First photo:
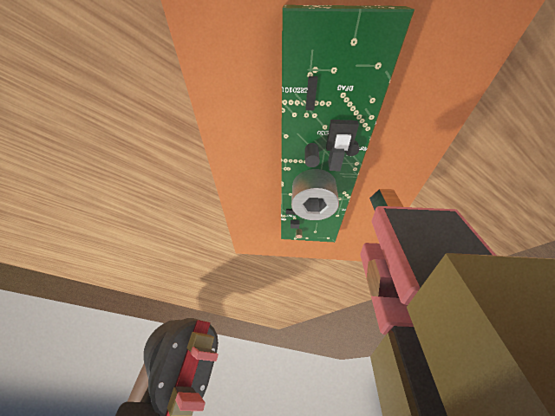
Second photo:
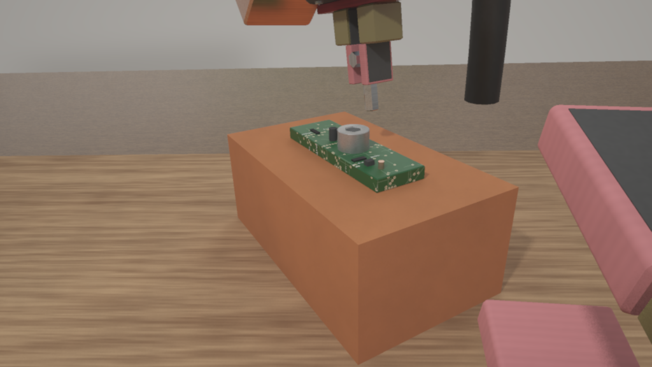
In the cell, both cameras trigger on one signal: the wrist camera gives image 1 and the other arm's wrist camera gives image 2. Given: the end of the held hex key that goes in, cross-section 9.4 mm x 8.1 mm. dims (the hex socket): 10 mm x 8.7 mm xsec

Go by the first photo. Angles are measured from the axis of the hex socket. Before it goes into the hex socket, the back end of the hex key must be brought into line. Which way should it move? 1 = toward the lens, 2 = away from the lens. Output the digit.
2
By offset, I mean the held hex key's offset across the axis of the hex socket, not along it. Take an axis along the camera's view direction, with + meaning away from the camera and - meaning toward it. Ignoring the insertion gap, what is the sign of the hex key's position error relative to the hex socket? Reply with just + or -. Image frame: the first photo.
-
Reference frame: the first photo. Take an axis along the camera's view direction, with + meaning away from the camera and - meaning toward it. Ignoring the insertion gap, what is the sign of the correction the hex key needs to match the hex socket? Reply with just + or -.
+
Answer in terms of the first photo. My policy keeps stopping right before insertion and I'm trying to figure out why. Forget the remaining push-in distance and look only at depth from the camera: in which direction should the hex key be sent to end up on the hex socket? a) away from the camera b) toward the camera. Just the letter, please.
a
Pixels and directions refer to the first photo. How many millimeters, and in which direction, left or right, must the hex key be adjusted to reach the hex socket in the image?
24.8 mm, left
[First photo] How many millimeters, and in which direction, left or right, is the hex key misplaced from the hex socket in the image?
24.8 mm, right
